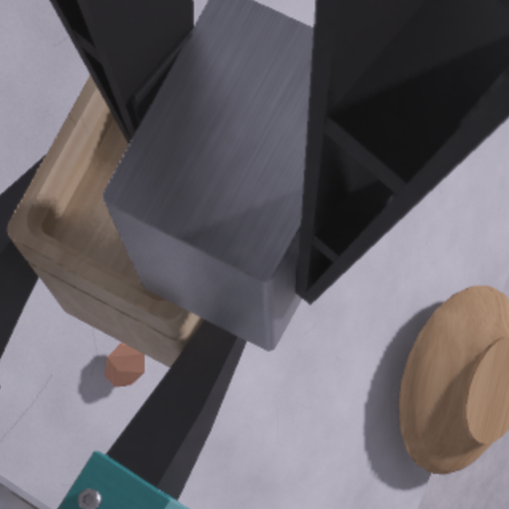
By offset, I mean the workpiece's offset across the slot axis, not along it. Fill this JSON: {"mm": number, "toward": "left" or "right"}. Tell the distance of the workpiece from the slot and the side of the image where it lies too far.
{"mm": 17, "toward": "right"}
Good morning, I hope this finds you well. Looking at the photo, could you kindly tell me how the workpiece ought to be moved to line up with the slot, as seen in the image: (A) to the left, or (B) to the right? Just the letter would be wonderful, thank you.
A
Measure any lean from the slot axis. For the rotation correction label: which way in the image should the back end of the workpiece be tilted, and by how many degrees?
Right, 1.9°
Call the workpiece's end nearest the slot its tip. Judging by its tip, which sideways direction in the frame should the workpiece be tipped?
Left
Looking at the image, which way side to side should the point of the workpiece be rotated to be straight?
Left
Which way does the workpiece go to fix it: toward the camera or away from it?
Away from the camera, 16 mm.
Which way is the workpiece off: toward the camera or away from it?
Toward the camera, 16 mm.
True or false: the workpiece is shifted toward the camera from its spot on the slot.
True
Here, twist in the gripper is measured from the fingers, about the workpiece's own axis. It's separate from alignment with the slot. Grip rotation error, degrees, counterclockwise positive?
+12.0°
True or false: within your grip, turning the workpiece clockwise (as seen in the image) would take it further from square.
False
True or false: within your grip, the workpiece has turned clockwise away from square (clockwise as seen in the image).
False
